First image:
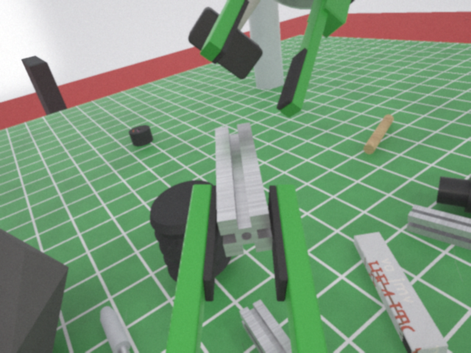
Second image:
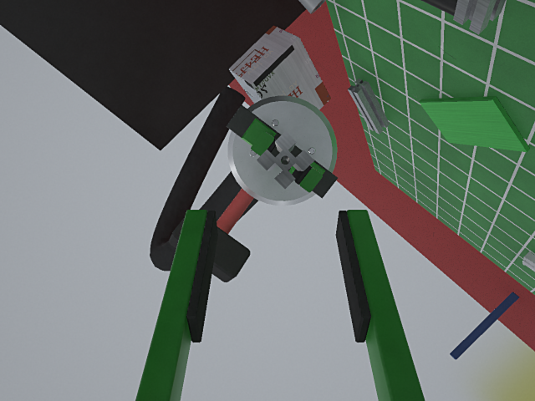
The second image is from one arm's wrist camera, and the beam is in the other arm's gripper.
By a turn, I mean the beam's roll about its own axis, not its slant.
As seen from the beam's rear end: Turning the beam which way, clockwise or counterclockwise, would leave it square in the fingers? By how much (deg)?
Clockwise, 8.9°
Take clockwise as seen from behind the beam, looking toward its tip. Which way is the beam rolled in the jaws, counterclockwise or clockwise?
Counterclockwise
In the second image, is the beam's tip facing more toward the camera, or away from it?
Toward
